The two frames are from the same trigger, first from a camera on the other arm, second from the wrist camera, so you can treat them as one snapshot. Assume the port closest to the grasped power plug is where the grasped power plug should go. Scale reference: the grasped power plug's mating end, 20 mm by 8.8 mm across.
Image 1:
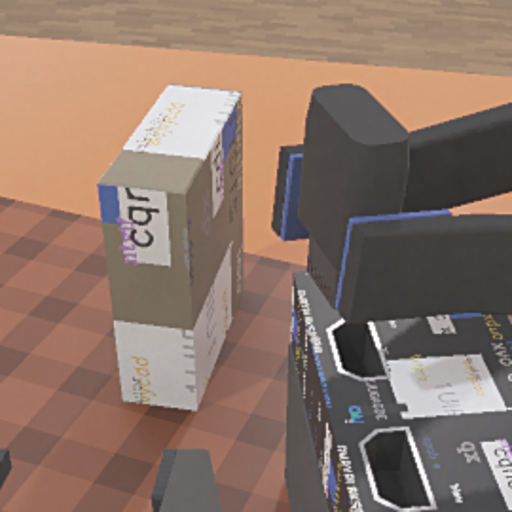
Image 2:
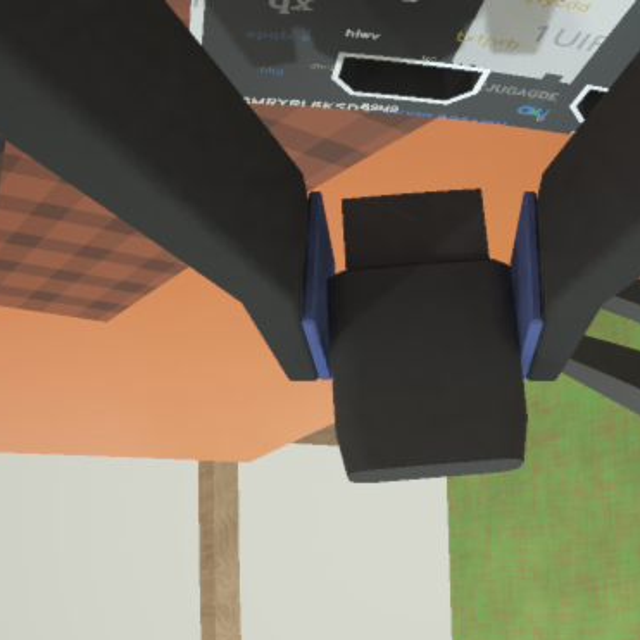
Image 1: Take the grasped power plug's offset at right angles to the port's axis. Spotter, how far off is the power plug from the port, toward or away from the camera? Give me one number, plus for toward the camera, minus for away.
+2.8 mm
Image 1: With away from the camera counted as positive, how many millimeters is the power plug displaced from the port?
-2.8 mm
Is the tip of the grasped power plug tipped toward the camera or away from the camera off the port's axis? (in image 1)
away
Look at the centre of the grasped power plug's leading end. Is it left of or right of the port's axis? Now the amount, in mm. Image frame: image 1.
left, 5.2 mm
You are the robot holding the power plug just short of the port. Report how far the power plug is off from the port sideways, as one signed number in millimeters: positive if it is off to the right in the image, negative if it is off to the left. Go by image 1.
-5.2 mm
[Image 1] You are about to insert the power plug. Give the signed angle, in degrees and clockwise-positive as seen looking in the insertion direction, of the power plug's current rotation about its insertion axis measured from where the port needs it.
-14°
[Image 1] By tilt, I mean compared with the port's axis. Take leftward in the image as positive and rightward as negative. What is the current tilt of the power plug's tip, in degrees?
2°
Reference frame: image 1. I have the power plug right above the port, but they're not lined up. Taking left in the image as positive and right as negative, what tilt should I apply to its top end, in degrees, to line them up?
2°
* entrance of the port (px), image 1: [356, 348]
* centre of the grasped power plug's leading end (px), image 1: [338, 286]
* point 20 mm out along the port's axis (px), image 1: [363, 275]
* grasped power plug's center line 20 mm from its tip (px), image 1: [347, 205]
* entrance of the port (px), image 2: [407, 80]
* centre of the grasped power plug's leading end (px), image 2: [411, 205]
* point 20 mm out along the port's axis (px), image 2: [411, 197]
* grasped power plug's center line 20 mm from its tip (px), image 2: [423, 332]
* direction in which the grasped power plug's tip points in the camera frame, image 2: [-0.08, -0.99, 0.11]
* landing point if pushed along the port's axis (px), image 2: [408, 100]
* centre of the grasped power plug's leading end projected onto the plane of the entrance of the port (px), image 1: [333, 354]
